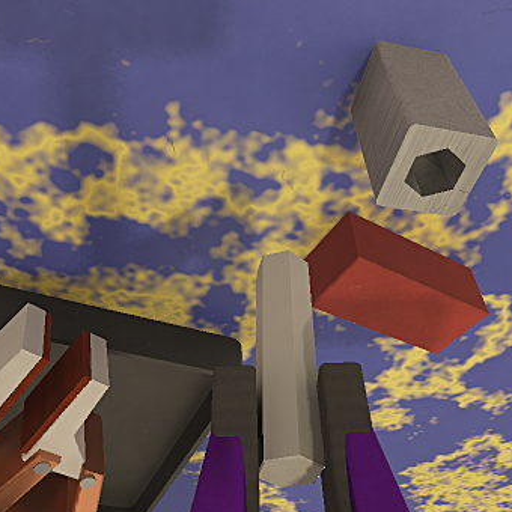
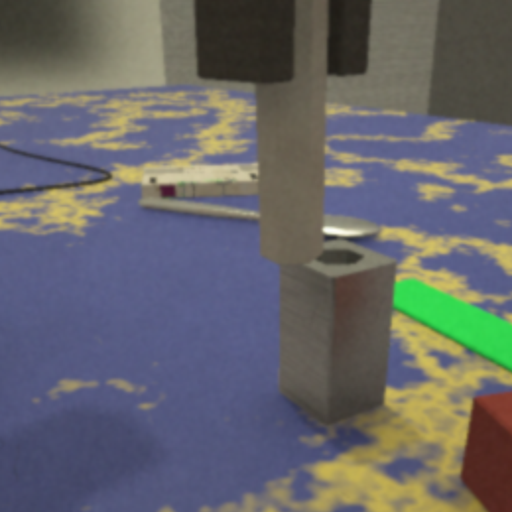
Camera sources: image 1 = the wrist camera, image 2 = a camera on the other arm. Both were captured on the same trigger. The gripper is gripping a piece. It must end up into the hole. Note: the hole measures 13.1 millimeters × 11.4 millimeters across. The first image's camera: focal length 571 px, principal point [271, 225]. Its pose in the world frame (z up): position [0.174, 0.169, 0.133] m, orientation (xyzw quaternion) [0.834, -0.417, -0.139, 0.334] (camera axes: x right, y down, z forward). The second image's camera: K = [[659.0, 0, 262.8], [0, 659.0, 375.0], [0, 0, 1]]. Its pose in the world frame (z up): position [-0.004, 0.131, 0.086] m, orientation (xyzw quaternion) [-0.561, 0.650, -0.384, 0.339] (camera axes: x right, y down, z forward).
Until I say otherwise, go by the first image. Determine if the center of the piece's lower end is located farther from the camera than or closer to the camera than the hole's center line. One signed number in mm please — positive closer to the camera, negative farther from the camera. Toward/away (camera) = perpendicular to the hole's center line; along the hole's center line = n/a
-5.6
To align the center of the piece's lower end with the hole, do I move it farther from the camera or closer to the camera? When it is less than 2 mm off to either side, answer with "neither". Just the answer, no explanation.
Closer
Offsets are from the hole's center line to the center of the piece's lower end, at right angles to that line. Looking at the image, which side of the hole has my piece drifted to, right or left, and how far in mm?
Left, 35.6 mm
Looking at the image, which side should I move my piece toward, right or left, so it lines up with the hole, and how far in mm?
Right, 35.6 mm
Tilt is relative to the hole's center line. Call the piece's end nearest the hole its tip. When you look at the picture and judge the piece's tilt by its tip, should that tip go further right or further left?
The tip should go further left.
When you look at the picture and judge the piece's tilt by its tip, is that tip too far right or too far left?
The tip is too far right.
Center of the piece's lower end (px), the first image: [281, 267]
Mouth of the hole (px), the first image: [434, 173]
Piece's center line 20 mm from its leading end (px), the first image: [284, 346]
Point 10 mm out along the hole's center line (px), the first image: [447, 204]
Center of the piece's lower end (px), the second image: [291, 255]
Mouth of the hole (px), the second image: [337, 256]
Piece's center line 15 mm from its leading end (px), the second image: [291, 170]
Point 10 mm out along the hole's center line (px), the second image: [339, 213]
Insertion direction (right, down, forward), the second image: [0.01, 0.88, 0.47]
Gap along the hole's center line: 11.5 mm
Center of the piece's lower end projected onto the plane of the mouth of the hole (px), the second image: [291, 314]
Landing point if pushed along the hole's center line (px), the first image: [278, 230]
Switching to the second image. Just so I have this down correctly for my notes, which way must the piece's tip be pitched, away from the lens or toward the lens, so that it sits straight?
Toward
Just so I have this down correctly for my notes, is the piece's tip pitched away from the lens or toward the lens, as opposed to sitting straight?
Away
